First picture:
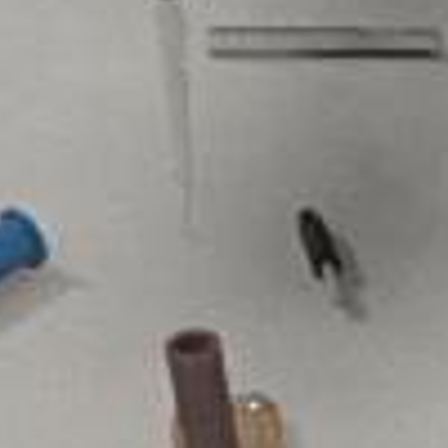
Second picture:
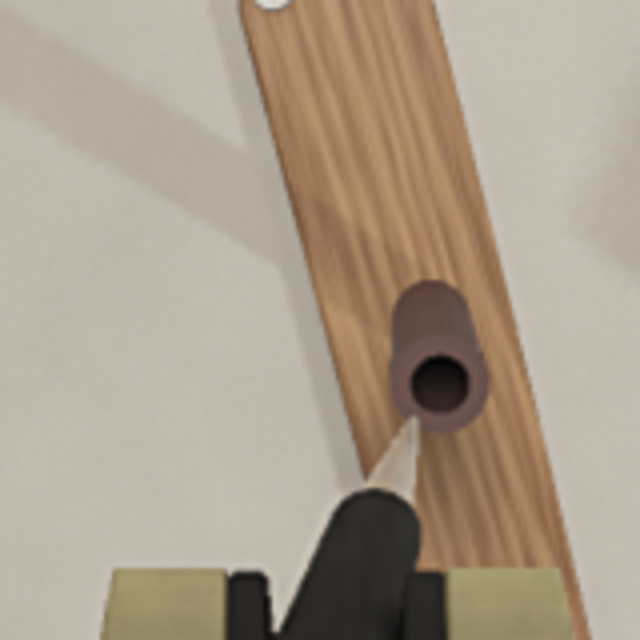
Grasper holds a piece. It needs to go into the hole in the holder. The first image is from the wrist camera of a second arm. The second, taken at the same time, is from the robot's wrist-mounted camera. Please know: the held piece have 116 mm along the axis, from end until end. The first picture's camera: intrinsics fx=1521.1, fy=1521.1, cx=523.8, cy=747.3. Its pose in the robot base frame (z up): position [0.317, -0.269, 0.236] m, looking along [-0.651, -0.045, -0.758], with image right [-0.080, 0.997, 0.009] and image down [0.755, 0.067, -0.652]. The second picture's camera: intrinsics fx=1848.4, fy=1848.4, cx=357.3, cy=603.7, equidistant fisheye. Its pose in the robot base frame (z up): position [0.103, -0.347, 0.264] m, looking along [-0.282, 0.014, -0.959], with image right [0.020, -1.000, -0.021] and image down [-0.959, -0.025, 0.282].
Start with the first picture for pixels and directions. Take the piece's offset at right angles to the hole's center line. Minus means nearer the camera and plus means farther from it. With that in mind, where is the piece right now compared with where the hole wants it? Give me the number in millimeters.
-1 mm

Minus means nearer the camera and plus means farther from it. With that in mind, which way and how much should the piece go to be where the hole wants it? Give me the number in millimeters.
+1 mm

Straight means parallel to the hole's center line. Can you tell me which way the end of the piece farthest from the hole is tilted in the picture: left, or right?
Right

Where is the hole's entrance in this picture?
(192, 344)

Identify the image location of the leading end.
(191, 243)

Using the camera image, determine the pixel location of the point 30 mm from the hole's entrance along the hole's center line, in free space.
(166, 203)

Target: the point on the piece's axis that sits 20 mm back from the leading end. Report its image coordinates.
(181, 140)

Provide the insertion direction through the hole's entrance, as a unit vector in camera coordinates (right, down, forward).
[-0.01, 0.65, 0.76]

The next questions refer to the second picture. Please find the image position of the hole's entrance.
(440, 384)

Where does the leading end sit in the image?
(413, 421)

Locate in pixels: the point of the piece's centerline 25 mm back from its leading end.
(395, 474)

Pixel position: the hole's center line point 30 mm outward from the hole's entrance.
(447, 436)

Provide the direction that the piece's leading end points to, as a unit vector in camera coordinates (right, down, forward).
[0.09, -0.28, 0.96]

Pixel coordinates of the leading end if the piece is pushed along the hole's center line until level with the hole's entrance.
(411, 384)

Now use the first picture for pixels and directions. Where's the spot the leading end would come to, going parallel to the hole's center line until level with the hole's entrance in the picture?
(208, 345)
